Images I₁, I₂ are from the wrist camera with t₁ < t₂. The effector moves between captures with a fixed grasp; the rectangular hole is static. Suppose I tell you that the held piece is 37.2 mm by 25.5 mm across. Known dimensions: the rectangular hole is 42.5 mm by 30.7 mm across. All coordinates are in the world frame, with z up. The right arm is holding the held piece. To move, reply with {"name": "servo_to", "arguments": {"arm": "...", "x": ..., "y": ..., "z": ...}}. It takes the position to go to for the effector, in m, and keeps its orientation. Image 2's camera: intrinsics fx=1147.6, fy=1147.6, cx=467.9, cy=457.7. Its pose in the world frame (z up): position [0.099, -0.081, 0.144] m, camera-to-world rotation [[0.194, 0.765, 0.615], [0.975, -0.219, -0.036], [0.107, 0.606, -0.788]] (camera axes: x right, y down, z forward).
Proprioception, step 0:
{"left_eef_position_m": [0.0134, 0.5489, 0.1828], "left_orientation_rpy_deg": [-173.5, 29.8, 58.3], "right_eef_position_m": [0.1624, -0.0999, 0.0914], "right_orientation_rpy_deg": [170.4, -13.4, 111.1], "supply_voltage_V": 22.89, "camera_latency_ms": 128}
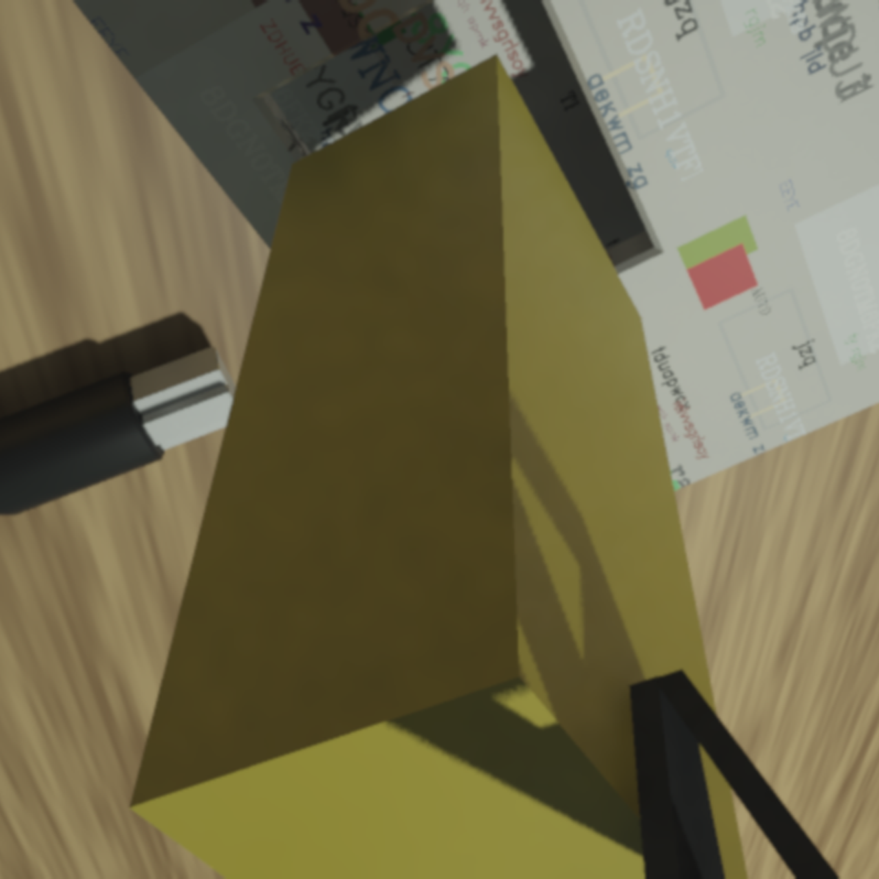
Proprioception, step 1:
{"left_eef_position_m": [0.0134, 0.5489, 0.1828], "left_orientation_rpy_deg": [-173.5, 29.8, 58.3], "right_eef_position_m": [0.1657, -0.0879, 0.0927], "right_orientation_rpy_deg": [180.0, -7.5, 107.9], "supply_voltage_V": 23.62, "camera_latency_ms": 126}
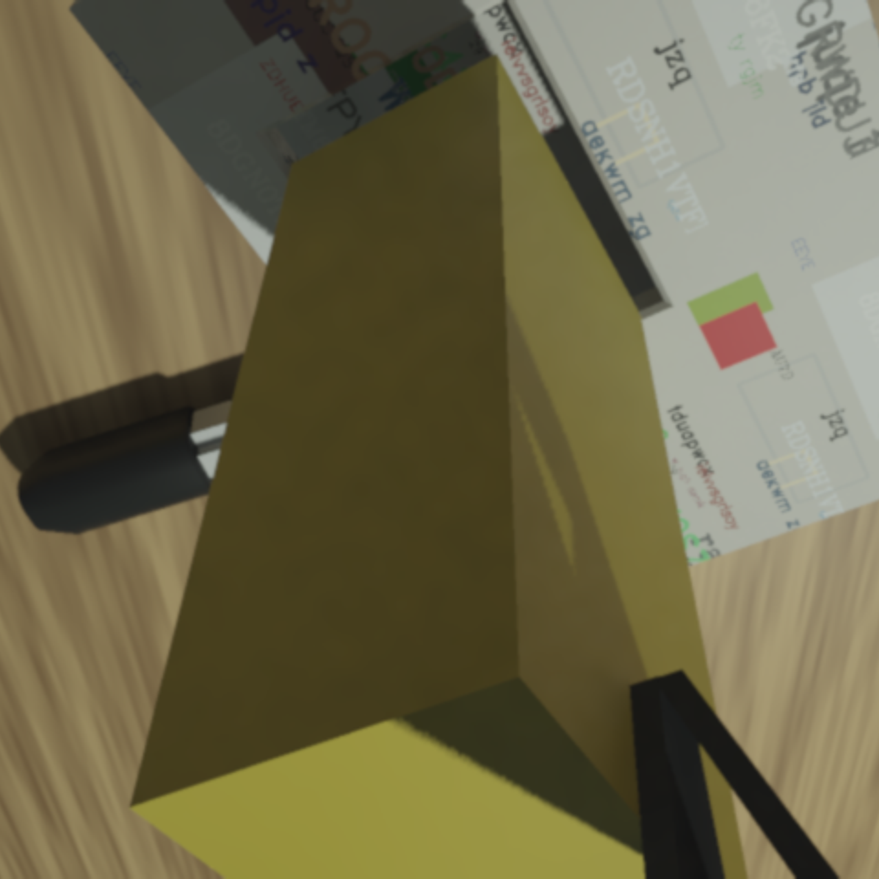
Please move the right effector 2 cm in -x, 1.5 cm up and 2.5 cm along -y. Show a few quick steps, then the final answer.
Now at [0.1657, -0.0879, 0.0927]
Move by [-0.0200, -0.0250, 0.0150]
x: 0.1657 - 0.0200 = 0.1457
y: -0.0879 - 0.0250 = -0.1129
z: 0.0927 + 0.0150 = 0.1077
Answer: {"name": "servo_to", "arguments": {"arm": "right", "x": 0.1457, "y": -0.1129, "z": 0.1077}}
